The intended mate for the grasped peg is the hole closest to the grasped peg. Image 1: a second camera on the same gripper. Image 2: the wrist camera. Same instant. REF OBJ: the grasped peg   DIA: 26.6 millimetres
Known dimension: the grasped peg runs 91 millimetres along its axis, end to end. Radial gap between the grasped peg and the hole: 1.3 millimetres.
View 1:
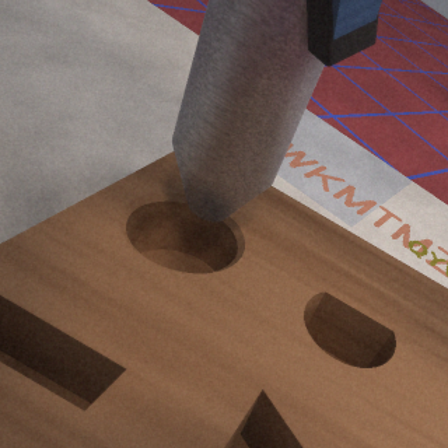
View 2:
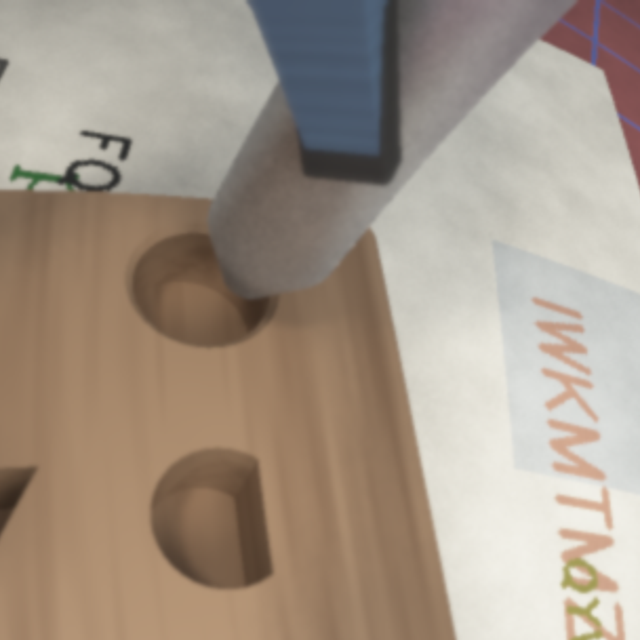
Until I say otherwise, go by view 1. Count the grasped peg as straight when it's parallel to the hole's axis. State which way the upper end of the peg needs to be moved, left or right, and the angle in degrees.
Left, 4.6 degrees

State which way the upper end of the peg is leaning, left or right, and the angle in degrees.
Right, 4.6 degrees

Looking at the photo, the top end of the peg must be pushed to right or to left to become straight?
left

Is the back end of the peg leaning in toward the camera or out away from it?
away

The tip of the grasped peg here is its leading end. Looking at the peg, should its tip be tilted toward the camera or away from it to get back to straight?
away

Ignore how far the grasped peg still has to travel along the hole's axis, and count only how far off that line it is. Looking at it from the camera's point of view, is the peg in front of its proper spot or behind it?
behind

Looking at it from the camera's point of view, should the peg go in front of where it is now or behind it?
front

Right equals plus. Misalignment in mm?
4.3 mm

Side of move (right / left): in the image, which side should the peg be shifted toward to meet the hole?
Left
